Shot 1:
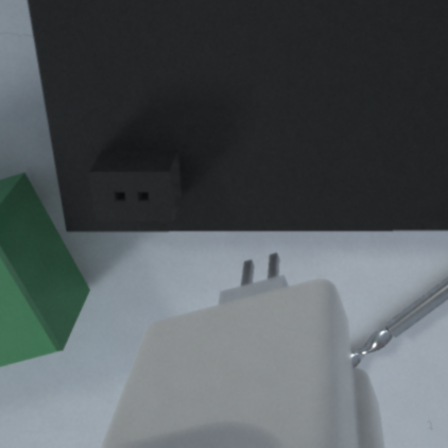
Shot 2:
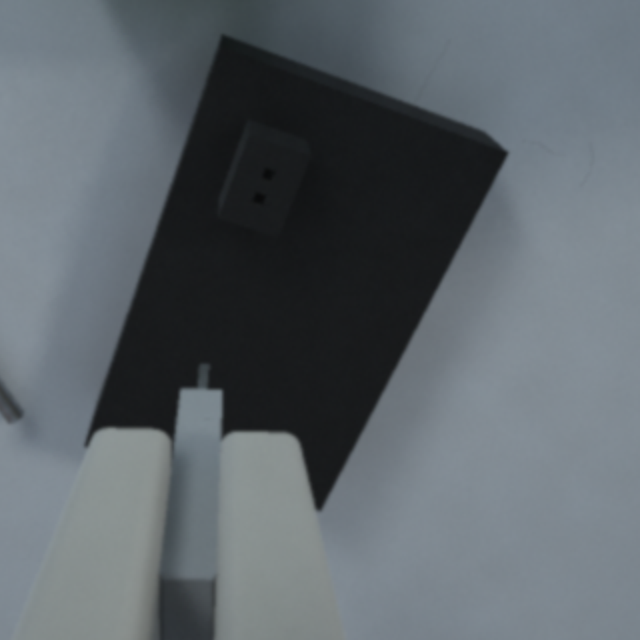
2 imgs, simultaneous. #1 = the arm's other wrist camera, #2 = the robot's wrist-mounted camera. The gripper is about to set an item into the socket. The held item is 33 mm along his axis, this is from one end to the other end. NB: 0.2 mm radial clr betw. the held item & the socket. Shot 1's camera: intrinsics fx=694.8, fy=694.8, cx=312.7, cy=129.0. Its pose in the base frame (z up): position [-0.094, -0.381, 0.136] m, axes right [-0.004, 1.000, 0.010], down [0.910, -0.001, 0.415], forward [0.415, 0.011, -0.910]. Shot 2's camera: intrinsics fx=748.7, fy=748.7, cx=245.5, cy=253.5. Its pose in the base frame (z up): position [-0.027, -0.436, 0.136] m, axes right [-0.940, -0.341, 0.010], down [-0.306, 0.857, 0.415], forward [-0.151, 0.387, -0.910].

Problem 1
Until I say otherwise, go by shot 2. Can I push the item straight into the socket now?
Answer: No. Turn the item 18° clockwise, as seen from its rear end. Move the item 7.3 mm right and 19.0 mm toward the camera. Then slide it straight in.

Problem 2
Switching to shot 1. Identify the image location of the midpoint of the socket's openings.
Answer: (132, 196)

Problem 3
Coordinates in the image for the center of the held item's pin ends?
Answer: (261, 260)

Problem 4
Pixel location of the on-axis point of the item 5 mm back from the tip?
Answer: (259, 283)

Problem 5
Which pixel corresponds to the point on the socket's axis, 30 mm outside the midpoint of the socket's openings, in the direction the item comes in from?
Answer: (70, 332)

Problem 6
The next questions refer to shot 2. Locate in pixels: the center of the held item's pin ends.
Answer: (203, 379)

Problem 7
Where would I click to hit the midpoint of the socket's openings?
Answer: (263, 187)

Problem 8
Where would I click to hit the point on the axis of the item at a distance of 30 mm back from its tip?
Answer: (189, 583)

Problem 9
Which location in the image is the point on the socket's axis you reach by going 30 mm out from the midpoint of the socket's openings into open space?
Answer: (274, 296)

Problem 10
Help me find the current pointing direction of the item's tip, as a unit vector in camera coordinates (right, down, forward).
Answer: [-0.01, -0.41, 0.91]

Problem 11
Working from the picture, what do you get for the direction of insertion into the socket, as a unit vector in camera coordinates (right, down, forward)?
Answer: [-0.01, -0.41, 0.91]

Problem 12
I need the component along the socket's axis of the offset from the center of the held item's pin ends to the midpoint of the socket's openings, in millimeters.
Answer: 15.5 mm

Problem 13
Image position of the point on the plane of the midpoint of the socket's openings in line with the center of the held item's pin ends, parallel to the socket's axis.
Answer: (208, 316)

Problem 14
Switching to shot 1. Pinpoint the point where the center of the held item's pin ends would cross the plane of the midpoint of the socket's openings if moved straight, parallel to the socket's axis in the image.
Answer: (267, 200)
